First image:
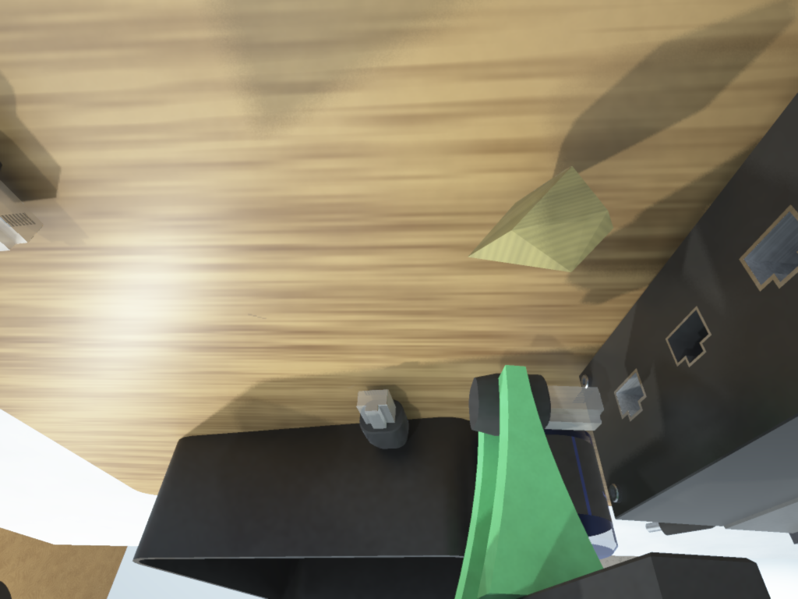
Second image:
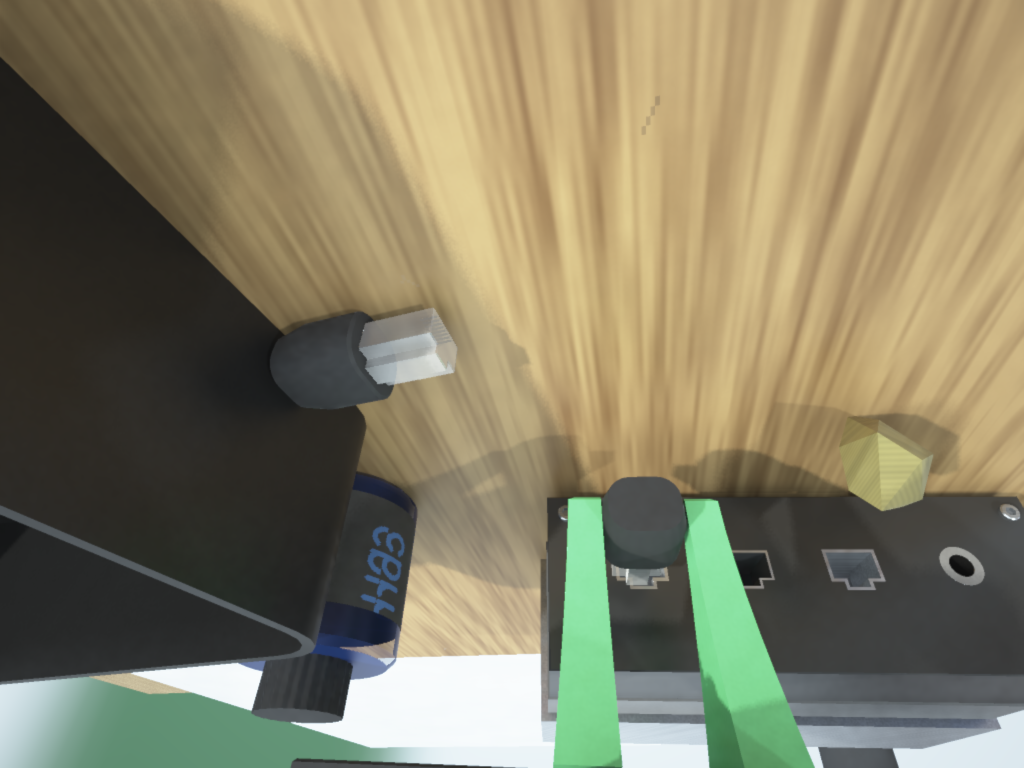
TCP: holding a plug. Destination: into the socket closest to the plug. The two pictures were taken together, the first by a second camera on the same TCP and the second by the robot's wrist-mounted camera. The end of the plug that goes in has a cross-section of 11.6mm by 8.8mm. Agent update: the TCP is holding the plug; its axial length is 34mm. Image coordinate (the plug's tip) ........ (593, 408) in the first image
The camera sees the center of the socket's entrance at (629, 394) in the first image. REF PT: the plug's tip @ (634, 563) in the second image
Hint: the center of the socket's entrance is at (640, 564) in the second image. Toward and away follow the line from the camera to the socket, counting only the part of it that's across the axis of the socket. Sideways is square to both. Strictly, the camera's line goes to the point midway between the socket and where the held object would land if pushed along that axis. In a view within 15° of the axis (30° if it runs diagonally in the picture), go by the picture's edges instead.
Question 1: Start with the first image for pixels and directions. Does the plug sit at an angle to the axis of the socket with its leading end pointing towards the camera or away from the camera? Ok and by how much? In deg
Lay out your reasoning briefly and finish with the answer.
If it were straight, the plug would be seen about 64° from end-on
It's seen about 66° from end-on
Its back end leans 66 - 64 = 2° away from the camera, so its leading end points towards the camera
=> towards, 2°
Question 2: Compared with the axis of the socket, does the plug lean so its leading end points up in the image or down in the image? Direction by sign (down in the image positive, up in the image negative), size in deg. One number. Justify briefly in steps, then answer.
Leading end at (593, 408)
30 mm back along its center line: (486, 404)
If it were straight, that would be at (487, 400)
The difference has a component of 4.3 px down in the image
At about 3.72 px/mm, that's 4.3 / 3.72 = 1.2 mm
Its back end leans asin(1.2 / 30) = 2° that way, so its leading end points up in the image
=> -2
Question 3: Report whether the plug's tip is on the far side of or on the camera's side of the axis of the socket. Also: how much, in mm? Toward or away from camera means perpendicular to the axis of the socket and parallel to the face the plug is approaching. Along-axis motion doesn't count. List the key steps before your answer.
The first image: leading end at (593, 408), socket at (629, 394)
The second image: leading end at (634, 563), socket at (640, 564)
Let g be the gap along the axis, d the offset away from the first image's camera, and s the offset downward in the first image
s ≈ 4.5 mm
In the first image it looks 8.8 mm out along the axis: 0.87 g + 0.5 d - 0.01 s = 8.8
In the second image it looks -1.6 mm across the axis (right is positive): -0.99 d - 0.1 s = -1.6
Solving: g = 9.5 mm, d = 1.2 mm
=> far side, 1.2 mm
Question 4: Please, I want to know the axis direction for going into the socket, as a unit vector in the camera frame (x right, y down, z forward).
[1.00, 0.08, 0.04]
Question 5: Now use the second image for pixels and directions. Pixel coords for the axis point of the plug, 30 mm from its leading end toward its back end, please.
(643, 510)
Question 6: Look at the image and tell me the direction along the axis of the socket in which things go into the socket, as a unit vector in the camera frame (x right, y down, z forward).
[0.05, 0.64, 0.77]
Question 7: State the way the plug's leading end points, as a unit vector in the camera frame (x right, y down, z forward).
[0.10, 0.62, 0.78]
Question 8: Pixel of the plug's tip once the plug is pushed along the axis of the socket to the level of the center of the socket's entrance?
(630, 577)
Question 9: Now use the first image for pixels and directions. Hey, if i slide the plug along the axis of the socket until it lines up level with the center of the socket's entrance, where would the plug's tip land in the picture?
(627, 410)
